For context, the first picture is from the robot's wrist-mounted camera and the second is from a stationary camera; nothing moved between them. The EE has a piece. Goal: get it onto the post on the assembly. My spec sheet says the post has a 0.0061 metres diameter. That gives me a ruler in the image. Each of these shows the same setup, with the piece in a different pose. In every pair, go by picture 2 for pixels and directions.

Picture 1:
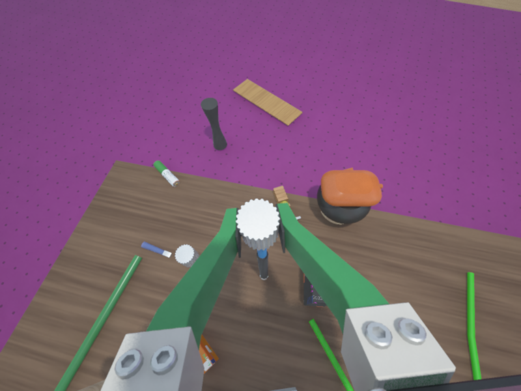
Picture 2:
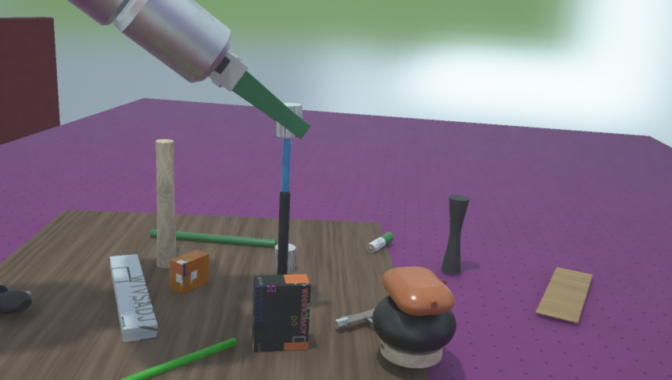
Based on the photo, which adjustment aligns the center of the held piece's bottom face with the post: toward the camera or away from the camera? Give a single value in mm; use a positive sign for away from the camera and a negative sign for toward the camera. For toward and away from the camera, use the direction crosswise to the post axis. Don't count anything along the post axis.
-1
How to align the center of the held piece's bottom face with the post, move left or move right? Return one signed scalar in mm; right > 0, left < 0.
-1
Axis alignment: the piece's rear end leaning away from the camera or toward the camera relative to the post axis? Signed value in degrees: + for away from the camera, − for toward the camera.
1
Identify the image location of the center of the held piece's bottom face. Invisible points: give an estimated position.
[289, 135]
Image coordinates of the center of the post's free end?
[287, 138]
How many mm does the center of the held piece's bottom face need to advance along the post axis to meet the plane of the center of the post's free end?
3 mm

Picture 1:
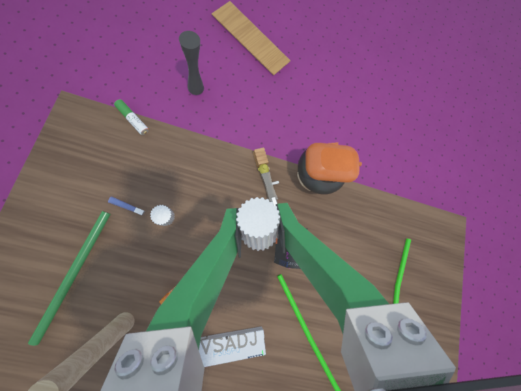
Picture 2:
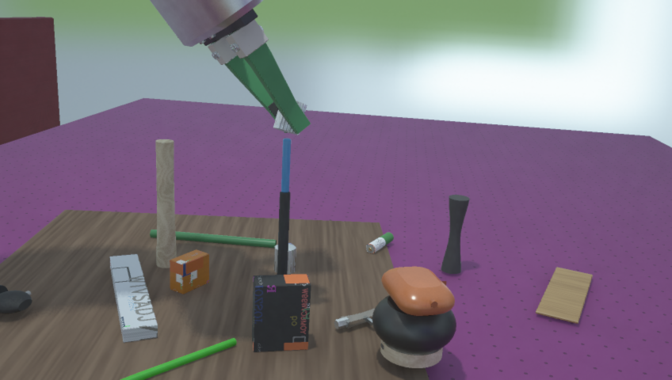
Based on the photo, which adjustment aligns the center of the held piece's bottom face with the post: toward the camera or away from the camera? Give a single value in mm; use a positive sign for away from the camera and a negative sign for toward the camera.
-3
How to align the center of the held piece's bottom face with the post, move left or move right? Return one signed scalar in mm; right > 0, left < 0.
1
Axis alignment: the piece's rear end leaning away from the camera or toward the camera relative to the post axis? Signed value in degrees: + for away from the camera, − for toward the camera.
15
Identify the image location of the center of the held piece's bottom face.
[286, 131]
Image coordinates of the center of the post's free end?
[287, 138]
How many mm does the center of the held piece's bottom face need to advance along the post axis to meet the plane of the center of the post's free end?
5 mm

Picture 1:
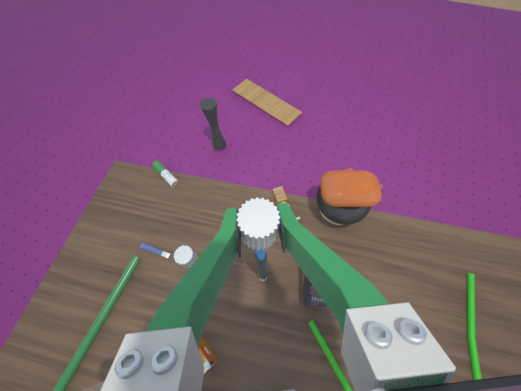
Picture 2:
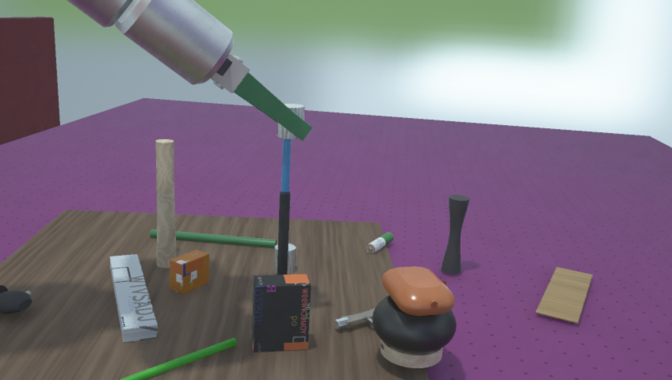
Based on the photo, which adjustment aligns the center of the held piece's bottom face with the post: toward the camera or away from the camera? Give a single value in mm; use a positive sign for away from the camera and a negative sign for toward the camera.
0
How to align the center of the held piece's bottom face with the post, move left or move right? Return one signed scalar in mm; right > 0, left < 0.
-2
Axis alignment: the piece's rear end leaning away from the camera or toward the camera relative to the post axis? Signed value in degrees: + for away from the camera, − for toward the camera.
0
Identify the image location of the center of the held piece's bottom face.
[290, 136]
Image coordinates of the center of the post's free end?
[287, 138]
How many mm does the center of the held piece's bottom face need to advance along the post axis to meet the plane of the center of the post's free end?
2 mm

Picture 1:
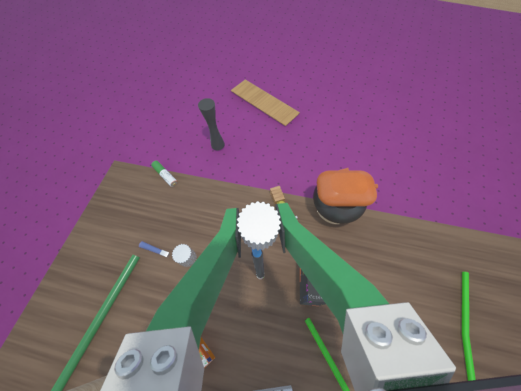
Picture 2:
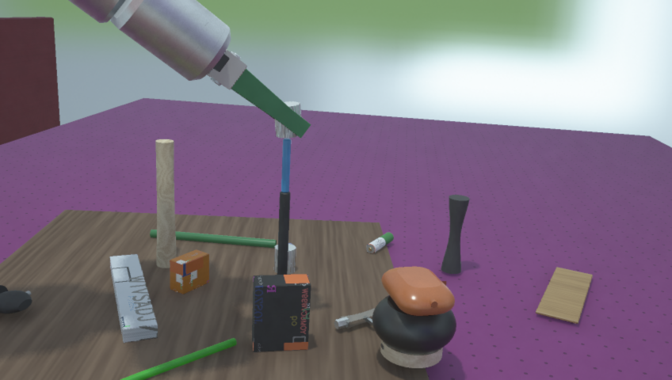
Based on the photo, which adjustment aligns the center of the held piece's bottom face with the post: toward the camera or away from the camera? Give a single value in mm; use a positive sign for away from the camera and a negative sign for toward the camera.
3
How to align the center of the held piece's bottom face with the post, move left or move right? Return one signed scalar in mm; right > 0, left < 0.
-2
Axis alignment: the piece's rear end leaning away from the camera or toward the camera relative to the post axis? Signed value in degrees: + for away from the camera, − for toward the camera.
-3
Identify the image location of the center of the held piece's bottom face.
[289, 134]
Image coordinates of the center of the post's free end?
[287, 138]
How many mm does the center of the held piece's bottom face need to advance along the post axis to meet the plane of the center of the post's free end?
4 mm

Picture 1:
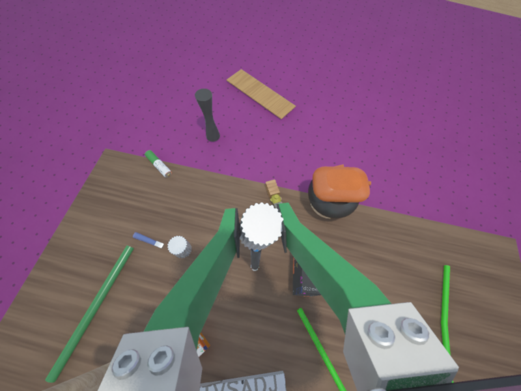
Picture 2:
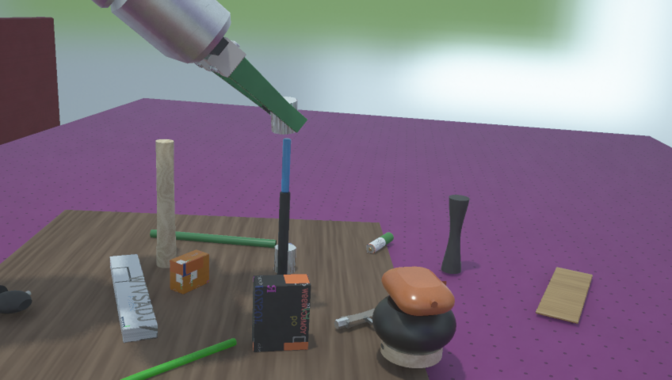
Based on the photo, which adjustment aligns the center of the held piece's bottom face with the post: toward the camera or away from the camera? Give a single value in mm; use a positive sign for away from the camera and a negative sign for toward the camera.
0
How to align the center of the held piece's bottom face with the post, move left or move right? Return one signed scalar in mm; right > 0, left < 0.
2
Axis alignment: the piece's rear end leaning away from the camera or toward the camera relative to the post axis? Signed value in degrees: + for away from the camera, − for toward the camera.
-8
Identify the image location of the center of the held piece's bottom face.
[284, 130]
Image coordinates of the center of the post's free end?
[287, 138]
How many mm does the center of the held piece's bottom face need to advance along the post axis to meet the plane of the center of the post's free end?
6 mm
